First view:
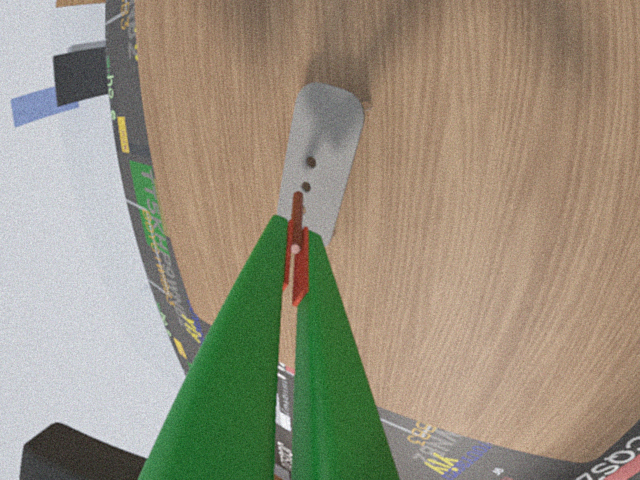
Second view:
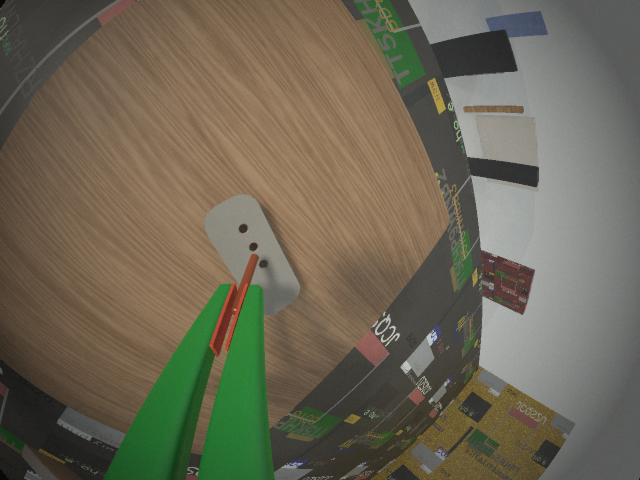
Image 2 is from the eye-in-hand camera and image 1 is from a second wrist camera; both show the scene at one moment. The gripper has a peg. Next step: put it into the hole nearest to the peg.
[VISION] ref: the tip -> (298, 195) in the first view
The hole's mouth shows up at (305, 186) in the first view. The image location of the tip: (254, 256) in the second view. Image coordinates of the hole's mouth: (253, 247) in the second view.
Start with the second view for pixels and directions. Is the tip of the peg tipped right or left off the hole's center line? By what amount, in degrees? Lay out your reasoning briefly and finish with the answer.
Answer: Tip at (254, 256)
10 mm back along its center line: (250, 268)
If it were straight, that would be at (260, 263)
The difference has a component of 9.7 px left
At about 1.96 px/mm, that's 9.7 / 1.96 = 4.9 mm
Its rear end leans asin(4.9 / 10) = 29° that way, so its tip points right
So: right, 29°

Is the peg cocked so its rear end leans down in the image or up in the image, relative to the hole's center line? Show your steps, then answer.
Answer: Tip at (254, 256)
10 mm back along its center line: (250, 268)
If it were straight, that would be at (260, 263)
The difference has a component of 4.6 px down in the image
At about 1.85 px/mm, that's 4.6 / 1.85 = 2.5 mm
Its rear end leans asin(2.5 / 10) = 14° that way, so its tip points up in the image
So: down

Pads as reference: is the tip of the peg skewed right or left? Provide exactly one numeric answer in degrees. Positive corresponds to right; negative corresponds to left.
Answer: 0

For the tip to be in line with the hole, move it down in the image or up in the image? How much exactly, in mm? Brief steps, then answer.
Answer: Tip at (254, 256), hole at (253, 247)
Gap along the axis ≈ 9.8 mm
Pushed straight in, it lands at (250, 250)
Its miss has a component of 2.5 px down in the image
Scale that way ≈ 1.67 px/mm
Offset = 2.5 / 1.67 = 1.5 mm
So: up, 1.5 mm

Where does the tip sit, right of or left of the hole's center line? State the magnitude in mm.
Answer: left, 2.3 mm

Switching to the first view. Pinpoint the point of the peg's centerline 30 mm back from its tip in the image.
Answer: (295, 233)

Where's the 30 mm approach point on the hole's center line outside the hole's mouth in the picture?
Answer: (262, 209)

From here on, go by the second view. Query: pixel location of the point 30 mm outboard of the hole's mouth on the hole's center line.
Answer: (271, 267)

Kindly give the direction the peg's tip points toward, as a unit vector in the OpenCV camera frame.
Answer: [0.00, -0.54, 0.84]

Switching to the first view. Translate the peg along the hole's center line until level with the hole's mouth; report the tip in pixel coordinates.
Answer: (310, 188)

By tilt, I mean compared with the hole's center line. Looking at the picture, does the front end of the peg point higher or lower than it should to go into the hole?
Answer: higher

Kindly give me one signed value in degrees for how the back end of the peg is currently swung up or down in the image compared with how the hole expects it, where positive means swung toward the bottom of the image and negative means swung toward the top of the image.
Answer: +22°

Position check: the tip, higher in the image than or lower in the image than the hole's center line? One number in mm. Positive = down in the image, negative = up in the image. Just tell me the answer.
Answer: +1.7

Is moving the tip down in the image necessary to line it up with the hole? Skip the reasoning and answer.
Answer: no
